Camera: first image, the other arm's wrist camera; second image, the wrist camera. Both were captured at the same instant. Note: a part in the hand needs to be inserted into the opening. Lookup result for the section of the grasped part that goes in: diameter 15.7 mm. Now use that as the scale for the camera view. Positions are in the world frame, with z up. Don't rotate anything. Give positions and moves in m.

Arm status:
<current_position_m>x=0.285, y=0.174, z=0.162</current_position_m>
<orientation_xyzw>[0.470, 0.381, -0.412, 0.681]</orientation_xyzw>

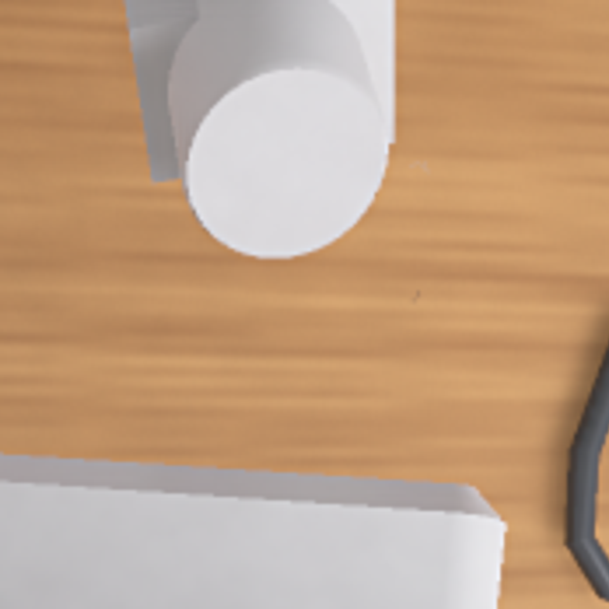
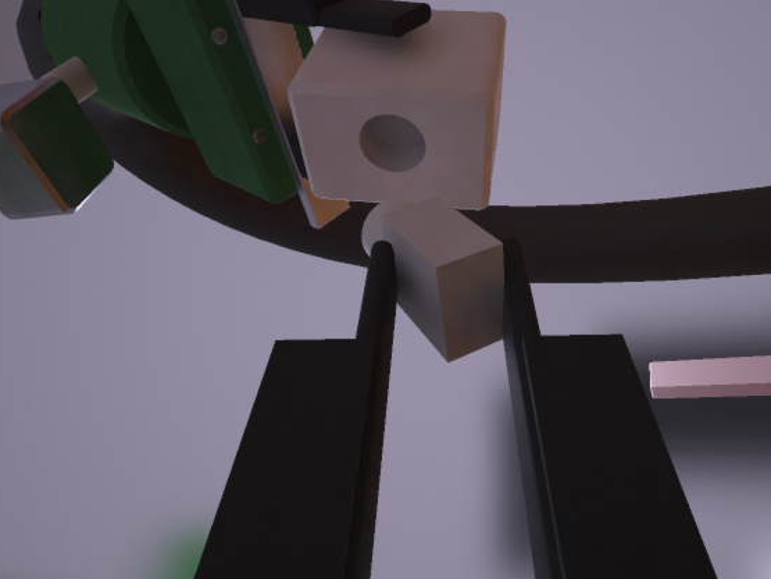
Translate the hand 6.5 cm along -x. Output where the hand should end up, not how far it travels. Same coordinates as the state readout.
x=0.220, y=0.174, z=0.162
